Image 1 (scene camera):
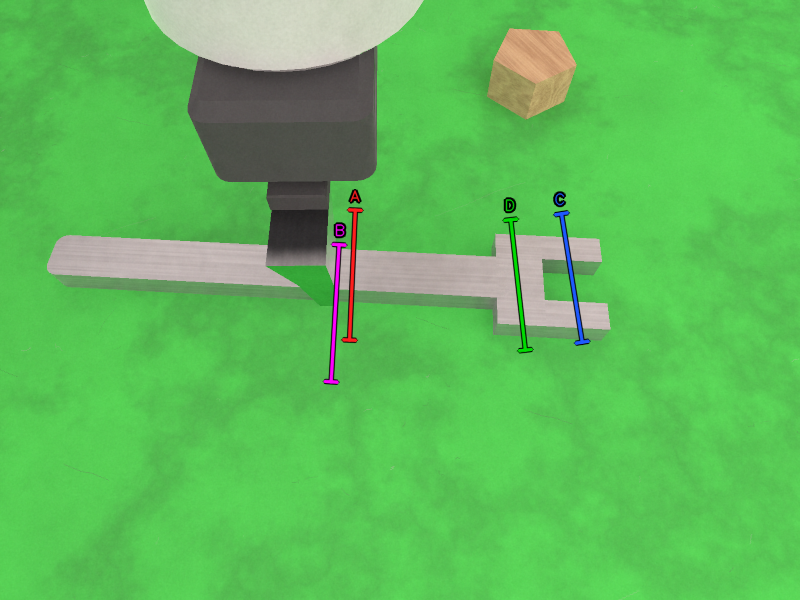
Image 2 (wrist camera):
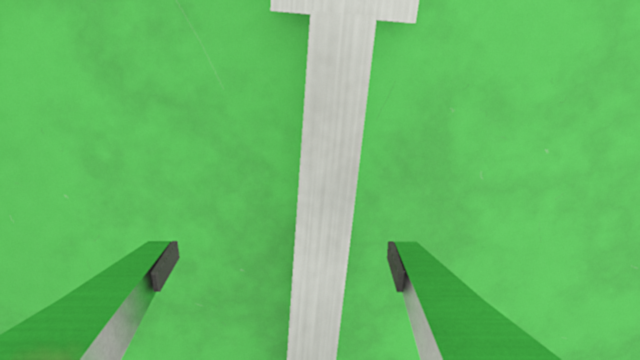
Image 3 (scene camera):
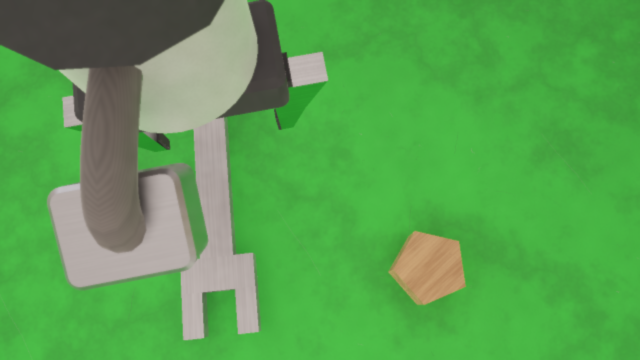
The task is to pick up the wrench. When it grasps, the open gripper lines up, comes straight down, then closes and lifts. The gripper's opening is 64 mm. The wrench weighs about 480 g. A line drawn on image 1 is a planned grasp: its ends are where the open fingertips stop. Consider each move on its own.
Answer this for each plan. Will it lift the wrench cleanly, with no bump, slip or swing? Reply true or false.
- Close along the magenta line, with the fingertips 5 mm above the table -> true
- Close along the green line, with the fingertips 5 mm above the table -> false
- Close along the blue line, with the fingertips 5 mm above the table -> false
